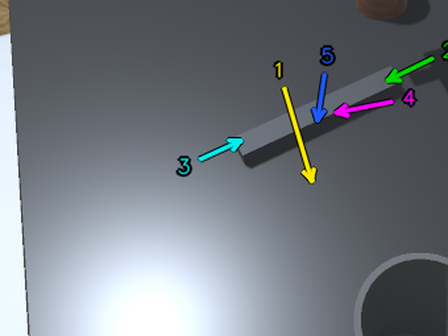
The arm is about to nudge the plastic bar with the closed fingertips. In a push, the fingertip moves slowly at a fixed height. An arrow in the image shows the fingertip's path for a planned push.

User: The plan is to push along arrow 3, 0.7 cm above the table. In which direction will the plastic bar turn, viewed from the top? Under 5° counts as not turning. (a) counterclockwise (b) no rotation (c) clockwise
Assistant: b
